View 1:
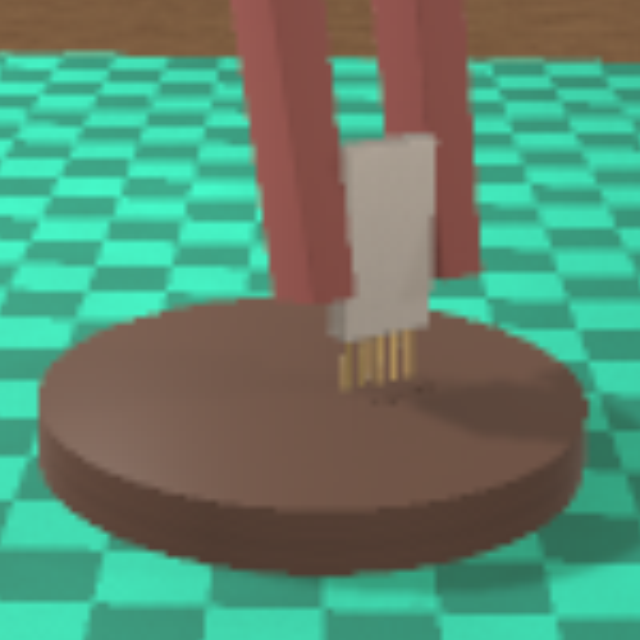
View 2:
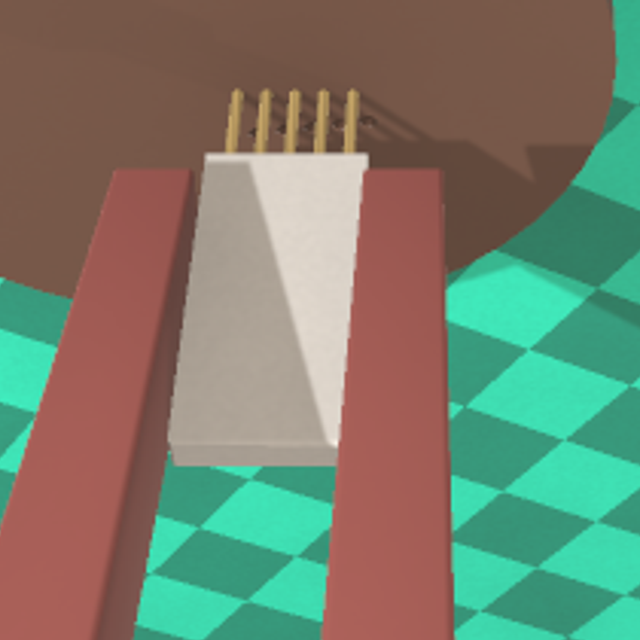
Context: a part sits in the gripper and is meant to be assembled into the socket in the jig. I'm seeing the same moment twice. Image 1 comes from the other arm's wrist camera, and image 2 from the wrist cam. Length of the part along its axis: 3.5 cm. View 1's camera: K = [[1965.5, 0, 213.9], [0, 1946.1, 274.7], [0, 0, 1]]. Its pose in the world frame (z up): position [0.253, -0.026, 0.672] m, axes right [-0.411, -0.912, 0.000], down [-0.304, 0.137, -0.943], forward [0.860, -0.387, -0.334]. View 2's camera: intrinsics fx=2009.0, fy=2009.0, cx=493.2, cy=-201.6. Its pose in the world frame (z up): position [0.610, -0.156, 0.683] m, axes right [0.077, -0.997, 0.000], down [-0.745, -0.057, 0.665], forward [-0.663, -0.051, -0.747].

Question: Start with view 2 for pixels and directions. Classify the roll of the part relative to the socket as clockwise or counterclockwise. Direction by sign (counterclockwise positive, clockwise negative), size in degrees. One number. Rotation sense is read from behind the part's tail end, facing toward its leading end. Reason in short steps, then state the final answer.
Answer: Across its leading end, its midline runs from (232, 93) to (358, 94)
Matched to the socket, that would run from (234, 100) to (357, 87)
So it's rolled about 10° clockwise
Final answer: -10
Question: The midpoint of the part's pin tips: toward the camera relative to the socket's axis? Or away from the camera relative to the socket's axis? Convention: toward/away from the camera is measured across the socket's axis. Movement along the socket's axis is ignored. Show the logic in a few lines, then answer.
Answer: View 2: leading end at (295, 93), socket at (312, 128)
View 1: leading end at (378, 382), socket at (405, 394)
Let g be the gap along the axis, d the offset away from view 2's camera, and s the offset to the right in view 2
s ≈ -1.8 mm
In view 2 it looks -2.9 mm out along the axis: 0.78 g + 0.63 d = -2.9
In view 1 it looks 1.5 mm out along the axis: 0.92 g - 0.34 d + 0.18 s = 1.5
Solving: g = 0.2 mm, d = -4.8 mm
Final answer: Toward
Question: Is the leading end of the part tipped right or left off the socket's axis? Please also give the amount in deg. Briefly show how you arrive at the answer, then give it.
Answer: Leading end at (295, 93)
30 mm back along its center line: (265, 397)
If it were straight, that would be at (266, 396)
The difference has a component of 0.8 px left
At about 13.04 px/mm, that's 0.8 / 13.04 = 0.1 mm
Its tail end leans asin(0.1 / 30) = 0° that way
Final answer: 0 degrees
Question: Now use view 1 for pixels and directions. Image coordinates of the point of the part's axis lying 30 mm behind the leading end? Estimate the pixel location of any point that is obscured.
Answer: (385, 176)
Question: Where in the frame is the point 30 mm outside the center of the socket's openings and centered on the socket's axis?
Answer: (413, 185)
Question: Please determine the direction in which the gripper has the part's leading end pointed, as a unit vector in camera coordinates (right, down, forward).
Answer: [0.00, 0.94, 0.34]
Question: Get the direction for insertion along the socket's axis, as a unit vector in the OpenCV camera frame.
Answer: [0.00, 0.94, 0.33]
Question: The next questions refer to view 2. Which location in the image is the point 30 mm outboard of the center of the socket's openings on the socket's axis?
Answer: (287, 428)
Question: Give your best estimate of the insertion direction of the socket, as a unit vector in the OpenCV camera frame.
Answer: [0.00, -0.67, 0.75]
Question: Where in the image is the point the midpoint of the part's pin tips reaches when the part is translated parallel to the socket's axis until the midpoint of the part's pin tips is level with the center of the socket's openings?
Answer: (295, 92)
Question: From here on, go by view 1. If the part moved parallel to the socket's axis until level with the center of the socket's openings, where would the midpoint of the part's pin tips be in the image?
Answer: (378, 384)
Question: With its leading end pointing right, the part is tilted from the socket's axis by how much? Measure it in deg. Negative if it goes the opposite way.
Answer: 0
